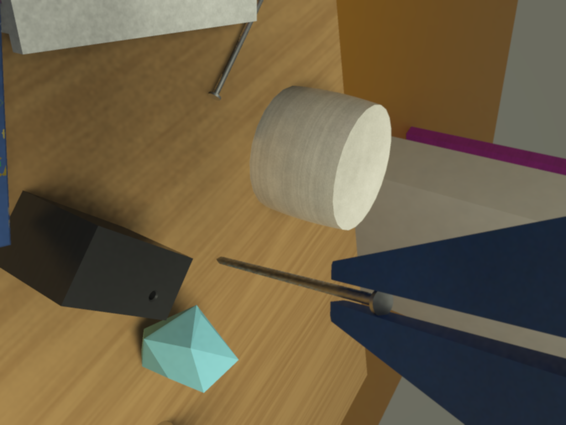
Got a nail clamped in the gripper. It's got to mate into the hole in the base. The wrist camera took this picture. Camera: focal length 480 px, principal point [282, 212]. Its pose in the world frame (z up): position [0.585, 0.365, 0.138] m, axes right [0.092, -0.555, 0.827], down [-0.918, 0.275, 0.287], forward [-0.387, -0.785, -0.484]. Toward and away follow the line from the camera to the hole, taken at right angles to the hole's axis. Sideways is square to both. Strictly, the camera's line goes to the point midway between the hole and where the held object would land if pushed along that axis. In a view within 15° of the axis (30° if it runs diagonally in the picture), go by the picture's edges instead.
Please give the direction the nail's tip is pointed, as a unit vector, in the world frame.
[-0.35, -0.38, -0.86]
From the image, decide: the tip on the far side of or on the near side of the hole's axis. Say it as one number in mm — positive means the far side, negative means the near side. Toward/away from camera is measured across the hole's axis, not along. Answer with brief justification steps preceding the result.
Tip at [216, 259], hole at [153, 296]
Gap along the axis ≈ 7.6 mm
Pushed straight in, it lands at [200, 251]
Its miss has a component of 21.1 px to the far side
Scale that way ≈ 1.83 px/mm
Offset = 21.1 / 1.83 = 11.5 mm
=> +11.5
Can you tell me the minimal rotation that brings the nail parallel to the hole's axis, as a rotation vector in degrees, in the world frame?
[23, -21, 0]
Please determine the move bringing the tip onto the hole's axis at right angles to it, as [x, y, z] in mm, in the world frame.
[-7.9, 21.5, 0.0]
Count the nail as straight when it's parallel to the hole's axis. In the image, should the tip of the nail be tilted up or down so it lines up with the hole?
up
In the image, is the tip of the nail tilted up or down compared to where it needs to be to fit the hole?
down
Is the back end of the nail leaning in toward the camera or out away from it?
toward
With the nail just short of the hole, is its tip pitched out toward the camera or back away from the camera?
Back away from the camera
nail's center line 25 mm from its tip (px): [251, 268]
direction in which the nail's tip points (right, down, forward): [-0.53, -0.03, 0.85]
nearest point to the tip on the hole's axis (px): [170, 305]
